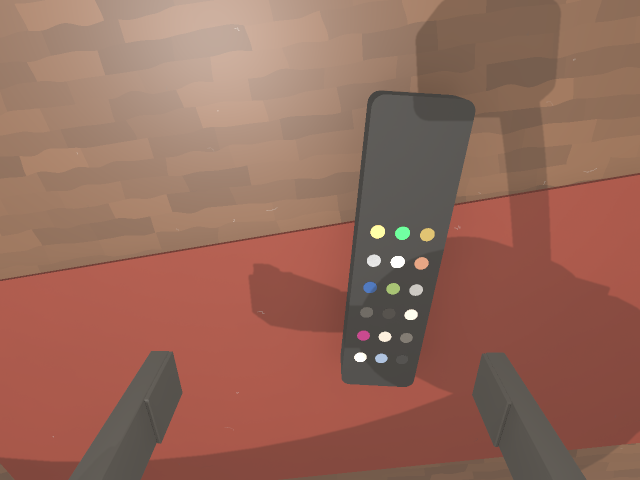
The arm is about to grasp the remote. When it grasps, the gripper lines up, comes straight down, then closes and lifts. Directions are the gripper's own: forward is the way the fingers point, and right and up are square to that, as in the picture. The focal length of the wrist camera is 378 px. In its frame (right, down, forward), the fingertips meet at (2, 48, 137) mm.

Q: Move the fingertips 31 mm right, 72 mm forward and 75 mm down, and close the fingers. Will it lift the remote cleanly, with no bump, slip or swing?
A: Yes

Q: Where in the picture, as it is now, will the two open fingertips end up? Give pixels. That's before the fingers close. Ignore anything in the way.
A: (289, 373) and (463, 374)

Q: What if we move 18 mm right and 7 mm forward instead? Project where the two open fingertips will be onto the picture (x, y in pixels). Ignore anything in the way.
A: (230, 359) and (517, 360)

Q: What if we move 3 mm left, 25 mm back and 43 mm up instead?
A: (103, 323) and (532, 325)
